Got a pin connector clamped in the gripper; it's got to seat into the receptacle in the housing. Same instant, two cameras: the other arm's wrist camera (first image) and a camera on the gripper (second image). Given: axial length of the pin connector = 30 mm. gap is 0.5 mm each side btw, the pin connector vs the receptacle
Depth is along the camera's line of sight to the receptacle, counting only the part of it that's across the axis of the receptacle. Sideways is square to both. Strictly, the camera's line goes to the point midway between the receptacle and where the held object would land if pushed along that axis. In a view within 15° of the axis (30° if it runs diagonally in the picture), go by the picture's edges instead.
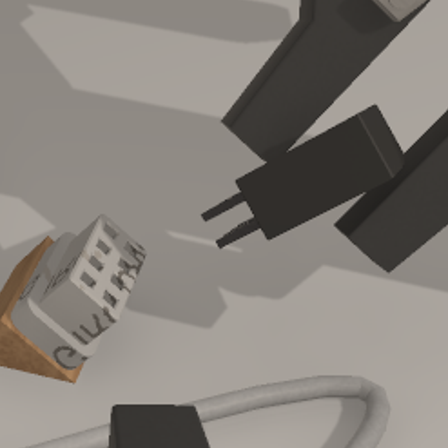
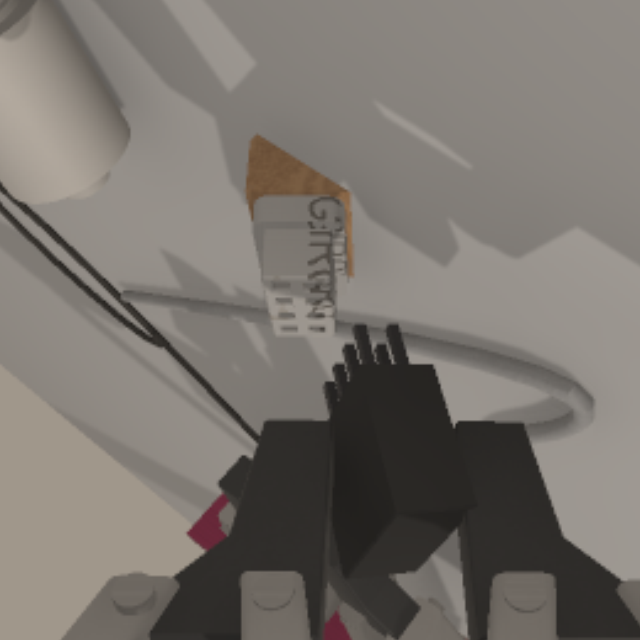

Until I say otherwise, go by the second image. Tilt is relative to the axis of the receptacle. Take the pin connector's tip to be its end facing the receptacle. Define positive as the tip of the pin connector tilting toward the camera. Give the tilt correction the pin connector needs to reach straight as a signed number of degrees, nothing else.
7.8
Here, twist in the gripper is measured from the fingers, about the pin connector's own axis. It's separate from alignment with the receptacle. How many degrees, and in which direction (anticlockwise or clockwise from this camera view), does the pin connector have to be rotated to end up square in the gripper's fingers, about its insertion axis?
19.0°, anticlockwise
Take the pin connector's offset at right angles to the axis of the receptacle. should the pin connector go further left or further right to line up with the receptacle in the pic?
further left
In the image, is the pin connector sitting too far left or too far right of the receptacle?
Right
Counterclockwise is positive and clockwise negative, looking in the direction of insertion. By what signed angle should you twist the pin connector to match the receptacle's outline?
+19.9°
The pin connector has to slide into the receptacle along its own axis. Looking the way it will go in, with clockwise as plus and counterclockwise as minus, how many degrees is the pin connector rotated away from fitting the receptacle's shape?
+19.9°
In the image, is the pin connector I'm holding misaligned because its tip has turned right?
No
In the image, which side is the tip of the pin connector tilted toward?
Left
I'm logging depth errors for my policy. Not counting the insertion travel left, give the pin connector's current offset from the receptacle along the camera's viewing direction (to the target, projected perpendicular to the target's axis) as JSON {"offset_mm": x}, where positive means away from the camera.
{"offset_mm": -12.0}
